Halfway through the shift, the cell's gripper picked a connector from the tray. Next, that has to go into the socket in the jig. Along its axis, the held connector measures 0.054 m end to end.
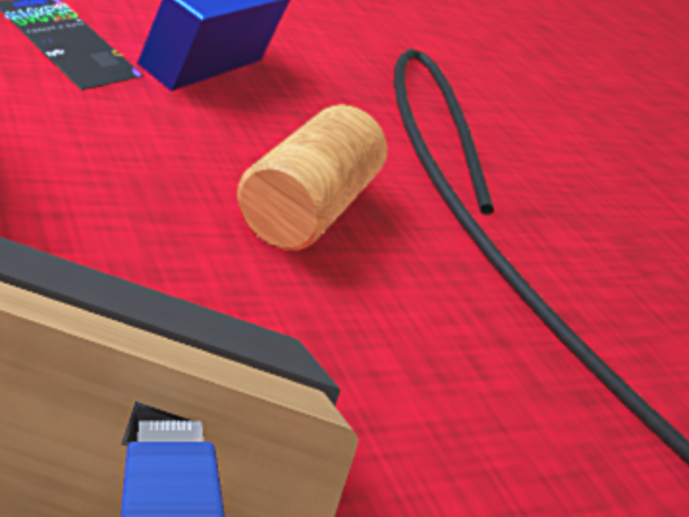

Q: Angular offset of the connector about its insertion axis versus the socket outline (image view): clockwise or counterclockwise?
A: counterclockwise

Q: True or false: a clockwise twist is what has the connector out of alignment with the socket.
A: False

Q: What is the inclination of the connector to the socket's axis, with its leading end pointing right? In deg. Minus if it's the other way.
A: +6

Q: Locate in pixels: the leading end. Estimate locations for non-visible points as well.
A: [170, 438]

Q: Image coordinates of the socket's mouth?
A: [161, 433]

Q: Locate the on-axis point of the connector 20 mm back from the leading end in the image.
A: [172, 495]

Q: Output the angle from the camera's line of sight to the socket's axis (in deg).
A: 24°

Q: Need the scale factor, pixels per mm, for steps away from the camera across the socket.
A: 5.3

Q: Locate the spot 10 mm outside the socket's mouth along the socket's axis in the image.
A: [167, 458]

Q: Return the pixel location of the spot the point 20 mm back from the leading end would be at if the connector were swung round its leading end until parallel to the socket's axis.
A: [184, 494]

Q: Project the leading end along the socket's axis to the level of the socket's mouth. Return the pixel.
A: [168, 430]
